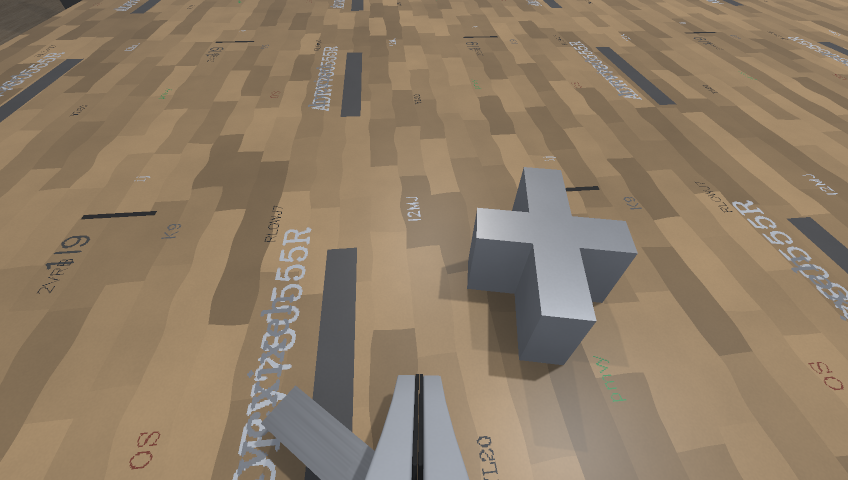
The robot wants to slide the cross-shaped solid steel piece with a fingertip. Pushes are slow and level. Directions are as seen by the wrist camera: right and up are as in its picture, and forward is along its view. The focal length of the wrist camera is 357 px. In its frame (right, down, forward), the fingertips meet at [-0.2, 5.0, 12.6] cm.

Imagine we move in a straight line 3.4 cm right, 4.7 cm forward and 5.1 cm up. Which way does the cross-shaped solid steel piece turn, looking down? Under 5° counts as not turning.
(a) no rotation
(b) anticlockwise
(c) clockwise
c

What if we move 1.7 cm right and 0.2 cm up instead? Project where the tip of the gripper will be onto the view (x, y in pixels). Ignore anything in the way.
[467, 377]
